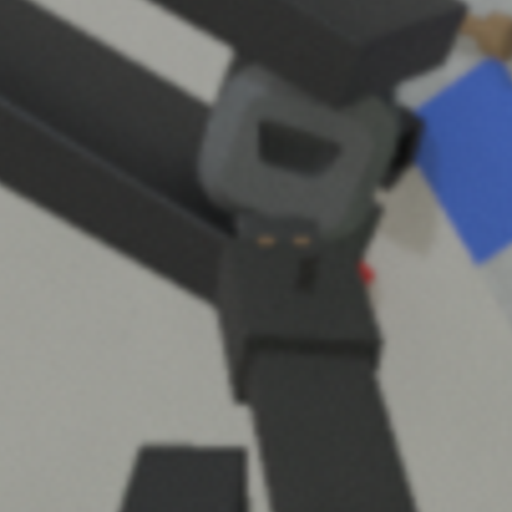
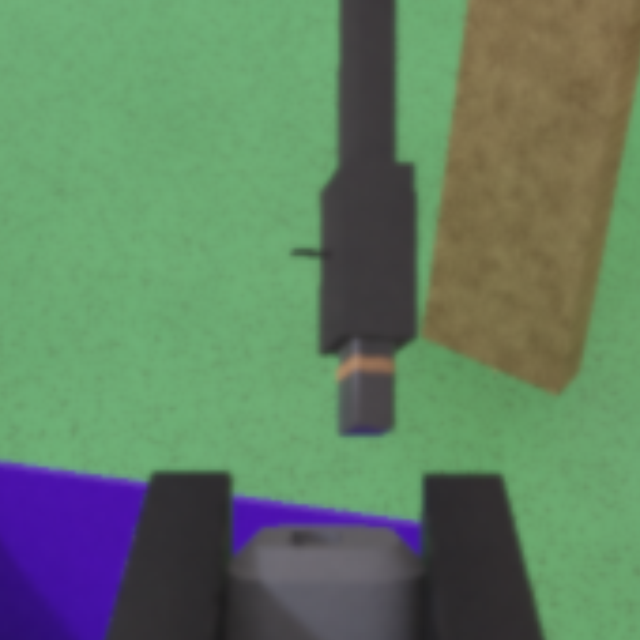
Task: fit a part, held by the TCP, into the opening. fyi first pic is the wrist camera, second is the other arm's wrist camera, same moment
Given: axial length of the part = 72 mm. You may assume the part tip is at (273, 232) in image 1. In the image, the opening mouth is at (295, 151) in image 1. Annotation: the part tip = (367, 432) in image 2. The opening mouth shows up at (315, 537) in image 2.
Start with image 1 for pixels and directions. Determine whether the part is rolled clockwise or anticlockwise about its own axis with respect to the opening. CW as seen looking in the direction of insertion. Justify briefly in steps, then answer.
Across its tip, its midline runs from (233, 229) to (314, 235)
Matched to the opening, that would run from (235, 222) to (312, 242)
So it's rolled about 11° anticlockwise
So: Anticlockwise
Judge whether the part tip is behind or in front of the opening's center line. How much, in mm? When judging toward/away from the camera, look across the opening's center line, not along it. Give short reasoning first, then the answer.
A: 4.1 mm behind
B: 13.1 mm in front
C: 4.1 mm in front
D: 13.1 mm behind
Image 1: tip at (273, 232), opening at (295, 151)
Image 2: tip at (367, 432), opening at (315, 537)
Let g be the gap along the axis, d the offset away from image 1's camera, and s the offset to the right in image 1
s ≈ -0.8 mm
In image 1 it looks 7.1 mm out along the axis: 0.4 g + 0.92 d + 0.01 s = 7.1
In image 2 it looks 8.3 mm out along the axis: 0.99 g + 0.03 d + 0.15 s = 8.3
Solving: g = 8.4 mm, d = 4.1 mm
So: A
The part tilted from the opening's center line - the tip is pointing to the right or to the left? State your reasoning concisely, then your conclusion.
Tip at (273, 232)
30 mm back along its center line: (324, 436)
If it were straight, that would be at (245, 416)
The difference has a component of 81.6 px to the right
At about 13.9 px/mm, that's 81.6 / 13.9 = 5.9 mm
Its back end leans asin(5.9 / 30) = 11° that way, so its tip points to the left
So: Left
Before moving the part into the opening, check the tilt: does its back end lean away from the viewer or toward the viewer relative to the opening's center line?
Away
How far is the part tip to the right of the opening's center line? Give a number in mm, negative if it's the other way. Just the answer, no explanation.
-0.8
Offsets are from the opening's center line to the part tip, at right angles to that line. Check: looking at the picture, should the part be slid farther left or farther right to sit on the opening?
Farther right
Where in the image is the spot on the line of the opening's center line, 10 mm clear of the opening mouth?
(288, 199)
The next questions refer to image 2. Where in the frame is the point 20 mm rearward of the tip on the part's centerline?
(366, 197)
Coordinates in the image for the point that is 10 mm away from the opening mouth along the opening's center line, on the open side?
(316, 412)
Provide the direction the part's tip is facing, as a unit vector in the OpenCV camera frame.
[0.00, 0.96, -0.30]
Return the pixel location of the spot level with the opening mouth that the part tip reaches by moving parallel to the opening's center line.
(366, 537)
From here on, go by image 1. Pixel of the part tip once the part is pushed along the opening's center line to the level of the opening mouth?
(280, 191)
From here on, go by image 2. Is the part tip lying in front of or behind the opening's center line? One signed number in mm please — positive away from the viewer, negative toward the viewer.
0.1
